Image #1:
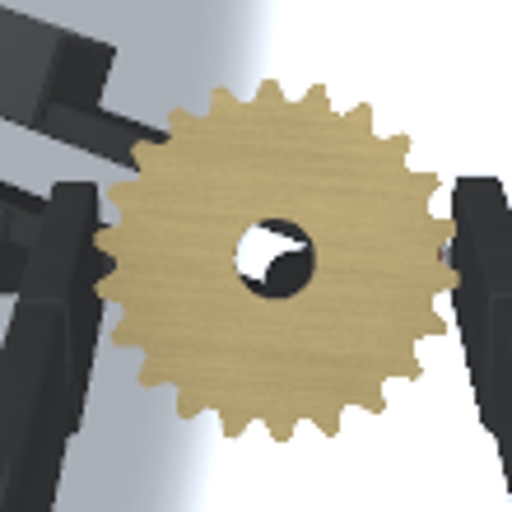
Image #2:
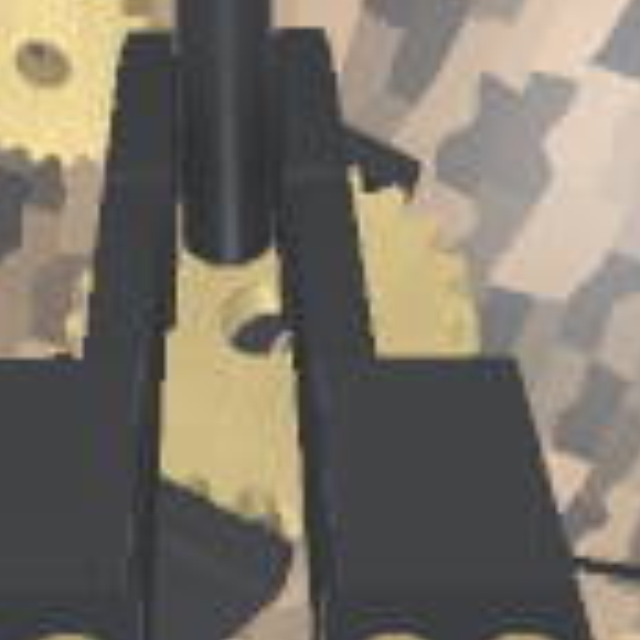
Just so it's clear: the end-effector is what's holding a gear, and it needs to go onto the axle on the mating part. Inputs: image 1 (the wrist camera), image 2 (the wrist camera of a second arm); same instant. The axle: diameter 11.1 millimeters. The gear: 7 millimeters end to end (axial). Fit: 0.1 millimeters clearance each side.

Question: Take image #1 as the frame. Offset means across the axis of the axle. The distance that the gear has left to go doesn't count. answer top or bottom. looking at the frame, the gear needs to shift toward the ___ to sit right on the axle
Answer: bottom

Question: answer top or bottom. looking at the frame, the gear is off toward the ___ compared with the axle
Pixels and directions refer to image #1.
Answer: top

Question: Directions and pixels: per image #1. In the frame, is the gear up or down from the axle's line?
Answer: It's up from the line in the frame.

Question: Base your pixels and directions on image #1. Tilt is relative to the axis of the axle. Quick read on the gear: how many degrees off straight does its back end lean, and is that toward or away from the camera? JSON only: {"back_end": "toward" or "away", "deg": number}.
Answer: {"back_end": "toward", "deg": 18}

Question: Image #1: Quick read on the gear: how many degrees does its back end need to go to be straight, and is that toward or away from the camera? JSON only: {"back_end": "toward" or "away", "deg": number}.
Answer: {"back_end": "away", "deg": 18}

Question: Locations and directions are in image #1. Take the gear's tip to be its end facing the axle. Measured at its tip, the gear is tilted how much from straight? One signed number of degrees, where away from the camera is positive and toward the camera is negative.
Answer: +18°
